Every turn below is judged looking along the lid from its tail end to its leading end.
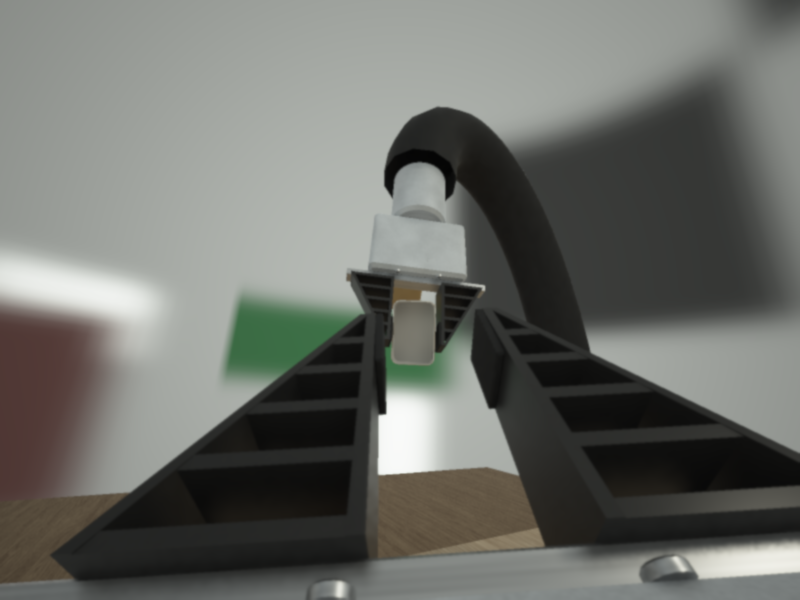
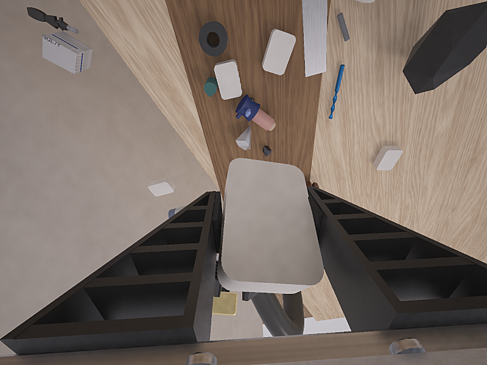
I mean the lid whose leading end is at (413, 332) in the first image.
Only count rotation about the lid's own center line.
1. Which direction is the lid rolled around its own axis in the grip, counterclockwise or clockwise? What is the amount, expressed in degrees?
4.2° clockwise

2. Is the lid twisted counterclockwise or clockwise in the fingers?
clockwise
